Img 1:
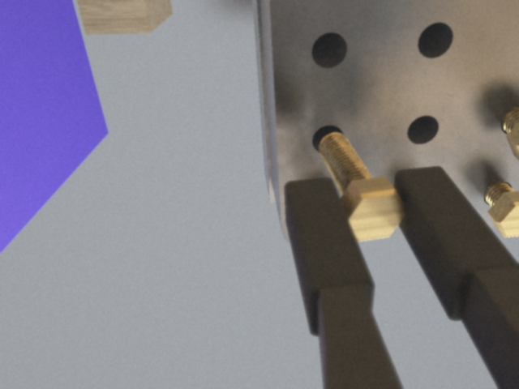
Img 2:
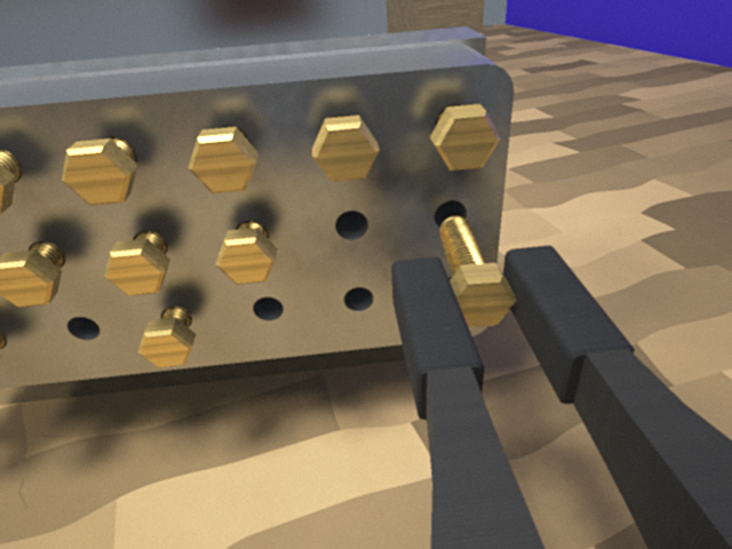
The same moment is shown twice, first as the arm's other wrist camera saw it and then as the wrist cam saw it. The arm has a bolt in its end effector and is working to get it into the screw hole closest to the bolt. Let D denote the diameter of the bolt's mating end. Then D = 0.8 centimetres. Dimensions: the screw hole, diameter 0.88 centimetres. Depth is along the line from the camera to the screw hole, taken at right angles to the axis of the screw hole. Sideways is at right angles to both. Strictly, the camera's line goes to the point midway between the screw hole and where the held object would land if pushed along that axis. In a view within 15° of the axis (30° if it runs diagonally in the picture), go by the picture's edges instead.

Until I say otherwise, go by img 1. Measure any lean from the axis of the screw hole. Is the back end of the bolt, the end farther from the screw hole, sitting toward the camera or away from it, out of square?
Away from it

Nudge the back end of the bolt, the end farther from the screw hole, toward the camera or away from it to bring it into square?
Toward the camera

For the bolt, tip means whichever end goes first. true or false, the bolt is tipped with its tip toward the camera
true

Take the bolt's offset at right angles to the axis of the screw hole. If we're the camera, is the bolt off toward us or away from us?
toward us

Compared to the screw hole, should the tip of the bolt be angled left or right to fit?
Right.

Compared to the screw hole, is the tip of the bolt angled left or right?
Left.
